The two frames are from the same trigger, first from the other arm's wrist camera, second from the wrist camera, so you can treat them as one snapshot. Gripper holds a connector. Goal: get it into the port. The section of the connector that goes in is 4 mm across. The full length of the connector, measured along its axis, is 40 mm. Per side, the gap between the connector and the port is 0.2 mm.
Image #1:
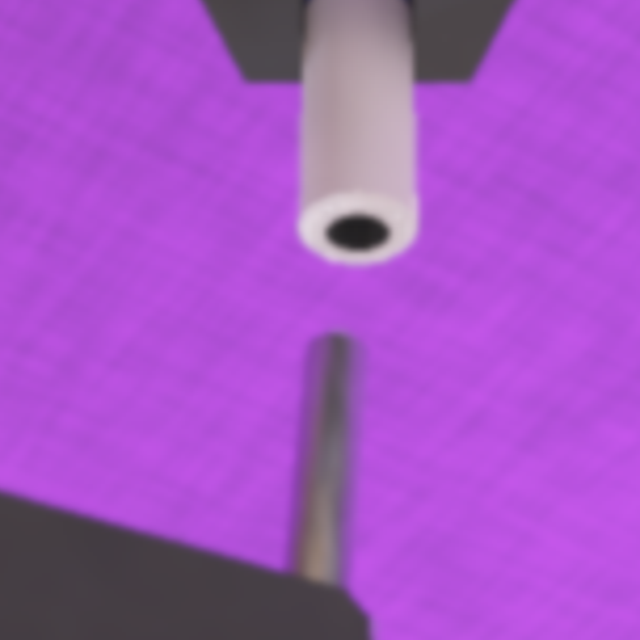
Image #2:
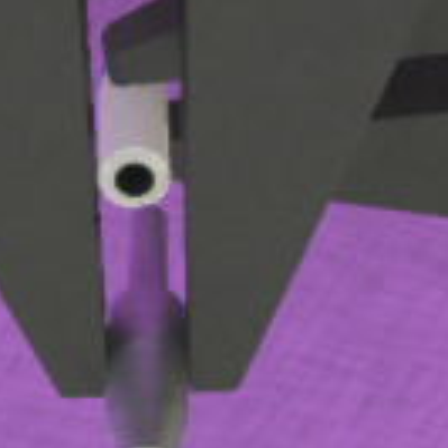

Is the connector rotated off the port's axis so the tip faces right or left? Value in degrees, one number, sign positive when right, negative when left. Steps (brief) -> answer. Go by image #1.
Tip at (338, 342)
10 mm back along its center line: (324, 490)
If it were straight, that would be at (336, 489)
The difference has a component of 12.2 px left
At about 17.25 px/mm, that's 12.2 / 17.25 = 0.7 mm
Its rear end leans asin(0.7 / 10) = 4° that way, so its tip points right
Answer: 4
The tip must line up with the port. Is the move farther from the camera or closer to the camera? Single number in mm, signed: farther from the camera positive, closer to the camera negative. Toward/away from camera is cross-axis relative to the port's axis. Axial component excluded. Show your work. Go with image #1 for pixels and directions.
Image #1: tip at (338, 342), port at (357, 232)
Image #2: tip at (149, 218), port at (134, 179)
Let g be the gap along the axis, d the offset away from image #1's camera, and s the offset to the right in image #1
s ≈ -1.2 mm
In image #1 it looks 6.7 mm out along the axis: 0.81 g + 0.58 d = 6.7
In image #2 it looks 1.4 mm across the axis (right is positive): -0.99 d + 0.11 s = 1.4
Solving: g = 9.4 mm, d = -1.5 mm
Answer: 1.5
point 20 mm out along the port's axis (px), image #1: (357, 511)
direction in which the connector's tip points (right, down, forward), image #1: [0.07, -0.77, 0.64]
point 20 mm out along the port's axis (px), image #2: (136, 291)
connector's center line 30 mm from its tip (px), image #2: (147, 394)
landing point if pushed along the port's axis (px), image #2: (147, 168)
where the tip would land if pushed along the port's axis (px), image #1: (339, 218)
